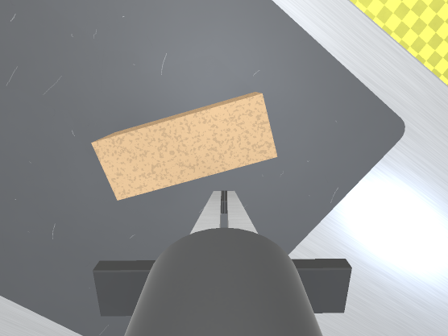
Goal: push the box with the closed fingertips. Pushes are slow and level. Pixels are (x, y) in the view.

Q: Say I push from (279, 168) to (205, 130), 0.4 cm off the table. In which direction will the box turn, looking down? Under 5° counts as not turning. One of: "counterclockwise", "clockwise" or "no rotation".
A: counterclockwise

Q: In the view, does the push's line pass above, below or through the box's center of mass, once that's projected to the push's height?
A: Above it

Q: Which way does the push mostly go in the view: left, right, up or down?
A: left
